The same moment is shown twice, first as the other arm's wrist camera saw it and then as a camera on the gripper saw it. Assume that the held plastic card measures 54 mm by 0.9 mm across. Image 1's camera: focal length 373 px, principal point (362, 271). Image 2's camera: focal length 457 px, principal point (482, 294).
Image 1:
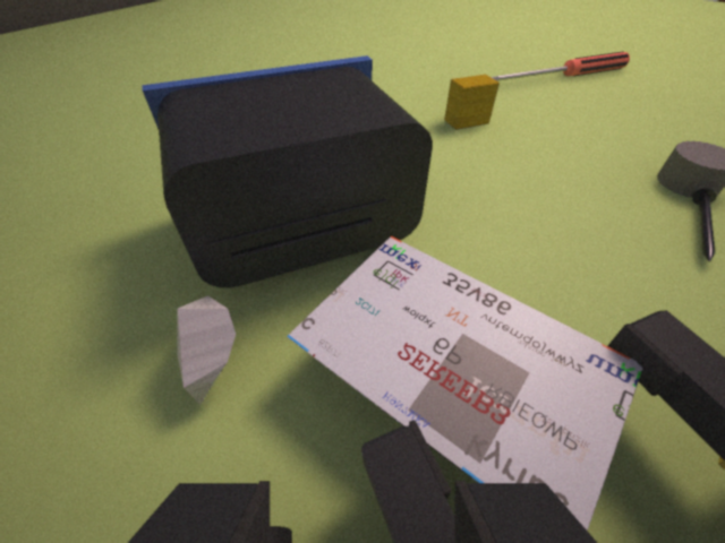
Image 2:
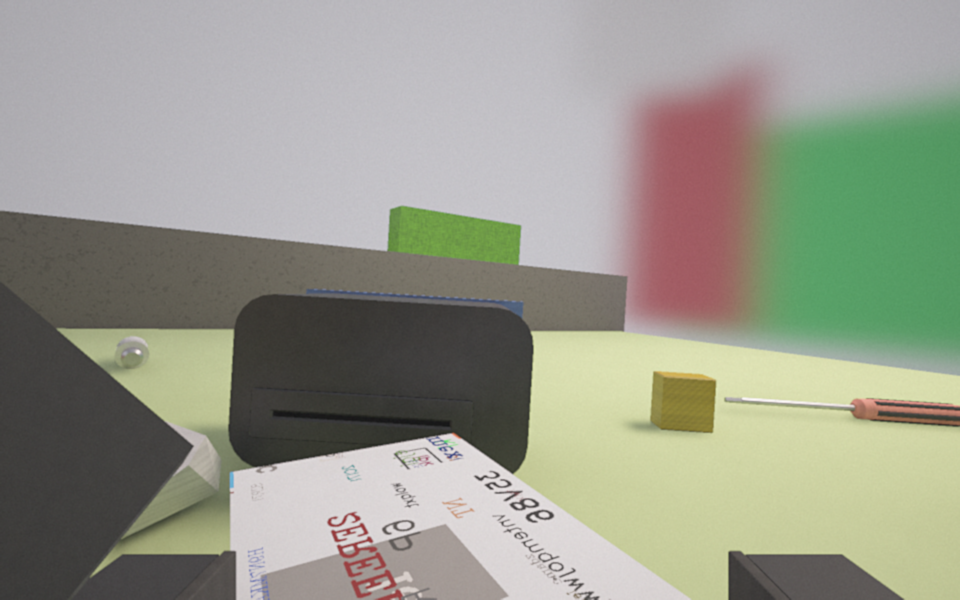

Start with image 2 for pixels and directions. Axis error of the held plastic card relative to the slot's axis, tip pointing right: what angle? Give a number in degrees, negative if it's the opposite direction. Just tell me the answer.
-29.0
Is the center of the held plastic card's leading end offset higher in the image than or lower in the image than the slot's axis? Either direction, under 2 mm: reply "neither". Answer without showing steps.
neither
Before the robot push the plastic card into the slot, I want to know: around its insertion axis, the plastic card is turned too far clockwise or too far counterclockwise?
Too far counterclockwise
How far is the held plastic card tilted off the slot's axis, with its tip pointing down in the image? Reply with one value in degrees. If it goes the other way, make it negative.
-1.7
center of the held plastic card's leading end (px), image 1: (344, 281)
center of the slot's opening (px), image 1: (305, 236)
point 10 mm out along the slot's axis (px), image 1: (313, 253)
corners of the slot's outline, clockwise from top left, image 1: (234, 253), (370, 218), (370, 221), (235, 256)
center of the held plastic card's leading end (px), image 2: (354, 452)
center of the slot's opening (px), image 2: (360, 419)
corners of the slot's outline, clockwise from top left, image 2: (274, 411), (447, 422), (447, 427), (273, 417)
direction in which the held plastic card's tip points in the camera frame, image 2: [-0.48, -0.03, 0.87]
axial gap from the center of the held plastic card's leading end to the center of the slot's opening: 0.0270 m
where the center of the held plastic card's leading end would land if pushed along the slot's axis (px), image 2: (379, 421)
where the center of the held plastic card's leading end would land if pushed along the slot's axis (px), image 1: (320, 233)
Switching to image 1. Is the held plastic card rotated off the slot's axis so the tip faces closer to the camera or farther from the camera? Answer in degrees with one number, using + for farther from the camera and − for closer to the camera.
-7.8
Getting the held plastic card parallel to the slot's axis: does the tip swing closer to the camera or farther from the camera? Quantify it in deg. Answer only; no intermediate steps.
7.8° farther
